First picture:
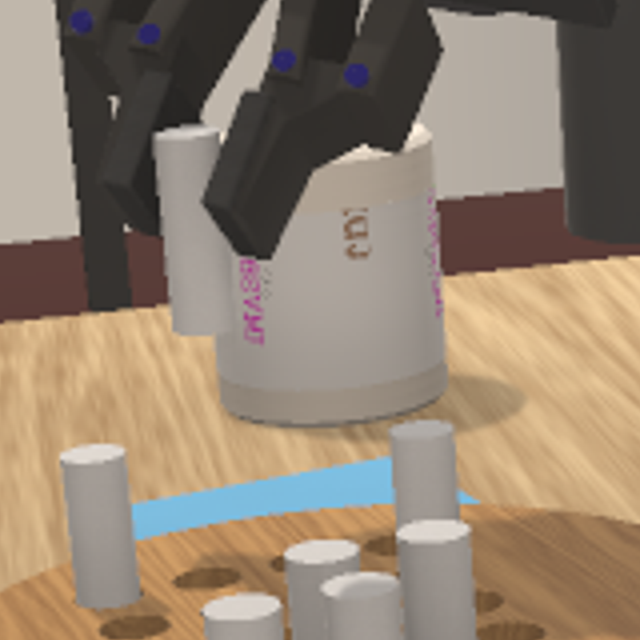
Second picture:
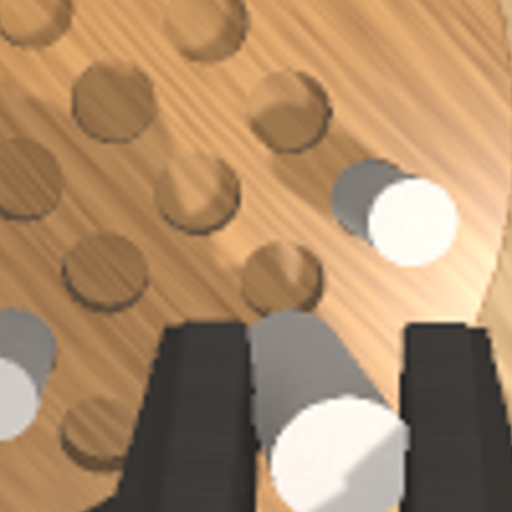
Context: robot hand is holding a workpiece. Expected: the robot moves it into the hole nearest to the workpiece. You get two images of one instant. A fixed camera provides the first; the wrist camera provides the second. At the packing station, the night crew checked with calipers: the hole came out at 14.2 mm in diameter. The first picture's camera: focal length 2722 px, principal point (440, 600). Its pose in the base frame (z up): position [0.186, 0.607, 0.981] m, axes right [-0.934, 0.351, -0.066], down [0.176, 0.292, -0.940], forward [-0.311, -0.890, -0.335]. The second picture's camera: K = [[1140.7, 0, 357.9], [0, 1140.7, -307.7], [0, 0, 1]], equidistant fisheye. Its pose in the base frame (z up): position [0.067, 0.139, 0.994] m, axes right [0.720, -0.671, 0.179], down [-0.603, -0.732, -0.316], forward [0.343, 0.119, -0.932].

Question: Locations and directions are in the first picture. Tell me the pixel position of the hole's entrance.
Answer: (207, 579)
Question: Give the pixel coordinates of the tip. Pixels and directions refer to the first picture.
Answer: (205, 327)
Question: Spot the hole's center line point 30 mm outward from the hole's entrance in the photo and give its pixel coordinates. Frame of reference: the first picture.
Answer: (192, 437)
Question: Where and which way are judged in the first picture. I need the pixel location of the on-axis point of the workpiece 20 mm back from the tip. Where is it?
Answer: (195, 227)
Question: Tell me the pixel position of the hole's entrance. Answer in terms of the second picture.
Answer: (283, 281)
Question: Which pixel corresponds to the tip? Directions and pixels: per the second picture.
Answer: (290, 359)
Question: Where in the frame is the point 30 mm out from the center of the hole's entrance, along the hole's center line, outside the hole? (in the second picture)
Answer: (308, 320)
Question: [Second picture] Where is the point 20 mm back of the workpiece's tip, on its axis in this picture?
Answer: (314, 406)
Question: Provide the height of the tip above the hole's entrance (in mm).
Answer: 53
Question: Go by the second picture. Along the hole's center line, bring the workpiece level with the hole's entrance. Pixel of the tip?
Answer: (251, 281)
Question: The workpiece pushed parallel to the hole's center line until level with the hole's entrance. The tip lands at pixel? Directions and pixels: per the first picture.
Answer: (230, 581)
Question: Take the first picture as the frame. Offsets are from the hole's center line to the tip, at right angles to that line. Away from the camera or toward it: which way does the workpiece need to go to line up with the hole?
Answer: away
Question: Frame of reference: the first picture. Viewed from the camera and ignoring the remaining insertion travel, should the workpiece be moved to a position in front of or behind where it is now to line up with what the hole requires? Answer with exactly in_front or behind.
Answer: behind
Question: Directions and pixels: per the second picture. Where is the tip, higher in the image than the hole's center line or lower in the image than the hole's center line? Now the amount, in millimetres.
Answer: 0 mm
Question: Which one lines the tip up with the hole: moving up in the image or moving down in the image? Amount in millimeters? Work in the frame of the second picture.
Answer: 0 mm
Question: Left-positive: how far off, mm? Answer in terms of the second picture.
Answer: 5 mm
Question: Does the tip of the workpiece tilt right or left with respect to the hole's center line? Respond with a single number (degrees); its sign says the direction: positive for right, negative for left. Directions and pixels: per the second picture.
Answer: 0
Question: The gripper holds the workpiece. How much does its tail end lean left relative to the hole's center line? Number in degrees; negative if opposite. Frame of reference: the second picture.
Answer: 0
